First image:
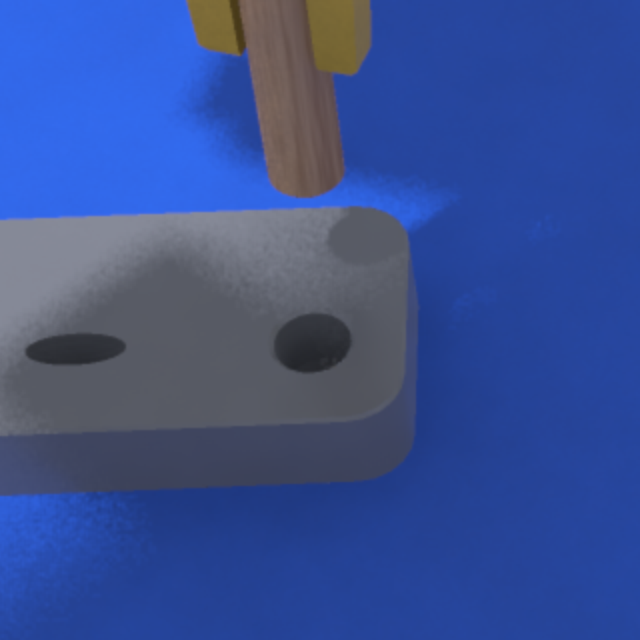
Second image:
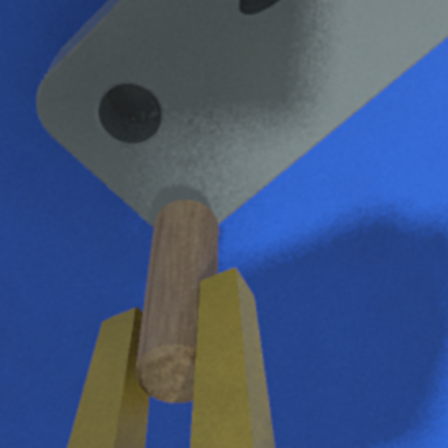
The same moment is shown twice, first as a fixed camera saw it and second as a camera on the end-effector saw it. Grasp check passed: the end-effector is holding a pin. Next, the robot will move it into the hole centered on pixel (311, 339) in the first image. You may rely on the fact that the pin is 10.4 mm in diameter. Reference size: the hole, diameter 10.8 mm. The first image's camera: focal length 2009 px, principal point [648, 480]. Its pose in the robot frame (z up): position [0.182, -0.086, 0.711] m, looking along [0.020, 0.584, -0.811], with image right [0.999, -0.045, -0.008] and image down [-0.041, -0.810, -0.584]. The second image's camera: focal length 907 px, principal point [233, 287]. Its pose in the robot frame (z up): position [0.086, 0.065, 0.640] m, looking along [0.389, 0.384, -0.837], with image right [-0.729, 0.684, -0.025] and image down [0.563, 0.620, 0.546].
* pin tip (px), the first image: [307, 177]
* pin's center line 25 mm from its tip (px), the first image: [285, 28]
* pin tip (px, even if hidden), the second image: [186, 224]
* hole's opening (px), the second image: [129, 115]
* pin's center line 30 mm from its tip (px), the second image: [177, 346]
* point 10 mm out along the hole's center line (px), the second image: [122, 139]
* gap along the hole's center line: 16 mm
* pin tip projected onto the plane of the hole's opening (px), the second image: [192, 180]
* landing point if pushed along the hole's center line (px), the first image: [323, 254]

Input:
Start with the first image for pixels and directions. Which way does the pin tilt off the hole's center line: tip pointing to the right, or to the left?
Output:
left

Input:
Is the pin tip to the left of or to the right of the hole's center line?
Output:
right

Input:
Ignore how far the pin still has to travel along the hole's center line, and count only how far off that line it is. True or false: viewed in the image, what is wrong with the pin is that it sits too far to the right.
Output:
True

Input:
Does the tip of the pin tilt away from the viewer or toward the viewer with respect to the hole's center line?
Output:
toward

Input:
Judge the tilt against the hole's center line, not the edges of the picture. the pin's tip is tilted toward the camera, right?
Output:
yes

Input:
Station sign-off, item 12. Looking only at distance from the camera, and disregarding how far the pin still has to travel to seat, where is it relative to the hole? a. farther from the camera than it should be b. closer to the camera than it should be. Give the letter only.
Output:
a

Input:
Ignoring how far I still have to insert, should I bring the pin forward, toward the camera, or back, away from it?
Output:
I should bring it forward.
